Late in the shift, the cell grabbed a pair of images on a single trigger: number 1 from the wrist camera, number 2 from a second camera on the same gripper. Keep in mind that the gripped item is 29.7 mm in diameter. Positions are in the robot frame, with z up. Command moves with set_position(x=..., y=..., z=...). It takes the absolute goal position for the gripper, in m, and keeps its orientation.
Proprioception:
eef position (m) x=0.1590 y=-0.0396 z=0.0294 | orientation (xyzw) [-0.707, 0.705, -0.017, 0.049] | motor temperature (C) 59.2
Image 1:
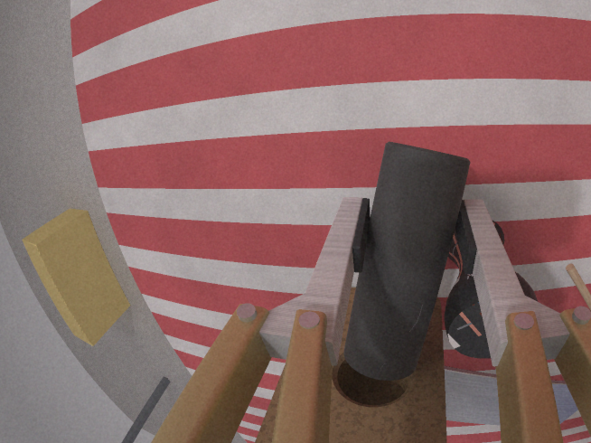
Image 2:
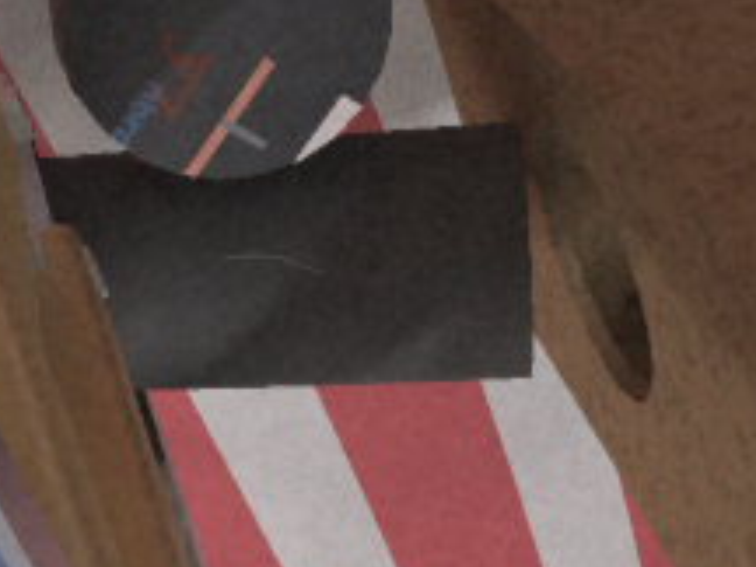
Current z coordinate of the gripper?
0.0294
